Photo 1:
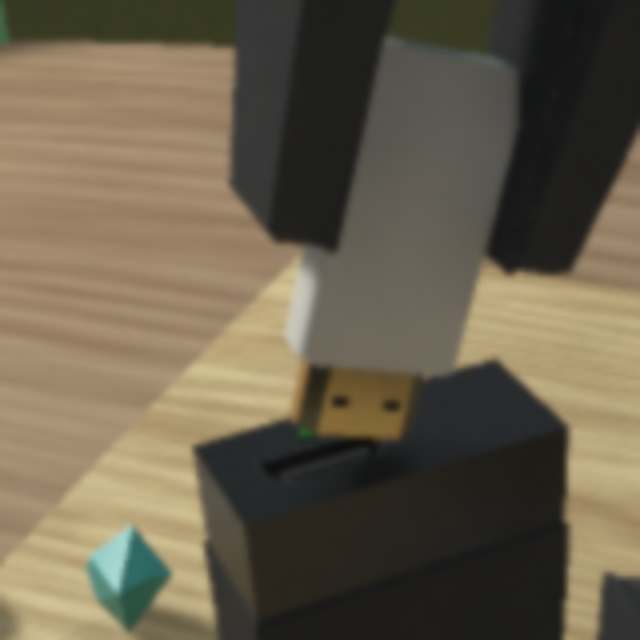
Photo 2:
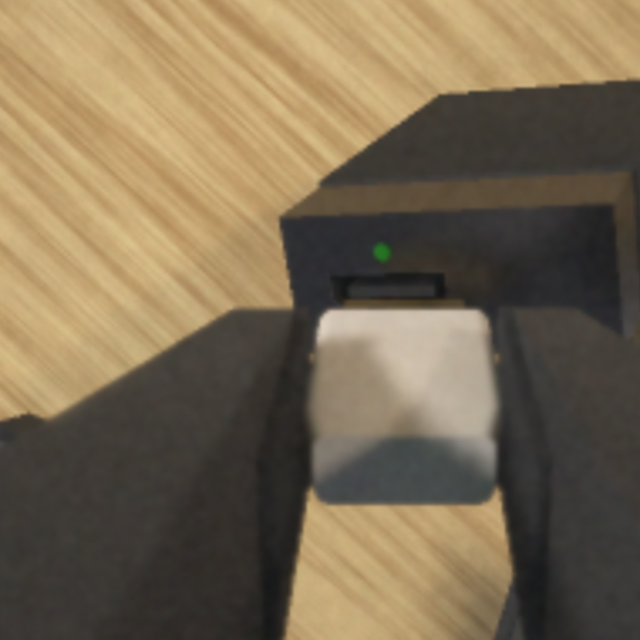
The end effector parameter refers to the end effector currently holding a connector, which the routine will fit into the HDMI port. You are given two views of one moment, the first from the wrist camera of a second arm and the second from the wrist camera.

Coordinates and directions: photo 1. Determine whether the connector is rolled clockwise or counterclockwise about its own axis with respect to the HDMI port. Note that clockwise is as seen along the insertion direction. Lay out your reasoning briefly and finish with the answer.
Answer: Across its tip, its midline runs from x=294, y=425 to x=408, y=433
Matched to the HDMI port, that would run from x=296, y=428 to x=405, y=429
So it's rolled about 7° clockwise
Final answer: Clockwise
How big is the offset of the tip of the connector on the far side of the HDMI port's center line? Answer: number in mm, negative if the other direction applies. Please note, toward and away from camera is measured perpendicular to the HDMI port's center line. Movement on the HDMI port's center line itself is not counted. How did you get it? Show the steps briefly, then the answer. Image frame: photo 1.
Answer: Photo 1: tip at x=352, y=429, HDMI port at x=325, y=457
Photo 2: tip at x=404, y=316, HDMI port at x=388, y=293
Let g be the gap along the axis, d the offset away from photo 1's camera, and s the offset to the right in photo 1
s ≈ 3.4 mm
In photo 1 it looks 3.0 mm out along the axis: 0.82 g + 0.57 d - 0.01 s = 3.0
In photo 2 it looks 0.8 mm out along the axis: 0.47 g - 0.79 d - 0.4 s = 0.8
Solving: g = 4.0 mm, d = -0.4 mm
Final answer: -0.4
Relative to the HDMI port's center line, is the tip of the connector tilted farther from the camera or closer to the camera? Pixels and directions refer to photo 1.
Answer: Closer
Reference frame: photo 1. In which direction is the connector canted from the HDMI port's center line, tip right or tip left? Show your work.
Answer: Tip at x=352, y=429
30 mm back along its center line: x=411, y=178
If it were straight, that would be at x=332, y=187
The difference has a component of 81.2 px right
At about 9.63 px/mm, that's 81.2 / 9.63 = 8.4 mm
Its back end leans asin(8.4 / 30) = 16° that way, so its tip points left
Final answer: Left
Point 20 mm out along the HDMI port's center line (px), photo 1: x=310, y=305
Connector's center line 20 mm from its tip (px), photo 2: x=404, y=374
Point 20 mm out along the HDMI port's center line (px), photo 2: x=330, y=356
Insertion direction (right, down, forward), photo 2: [0.31, -0.39, 0.87]
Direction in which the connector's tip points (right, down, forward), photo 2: [0.00, -0.34, 0.94]
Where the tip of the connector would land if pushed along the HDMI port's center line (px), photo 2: x=413, y=305
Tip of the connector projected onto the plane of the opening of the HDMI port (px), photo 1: x=354, y=456
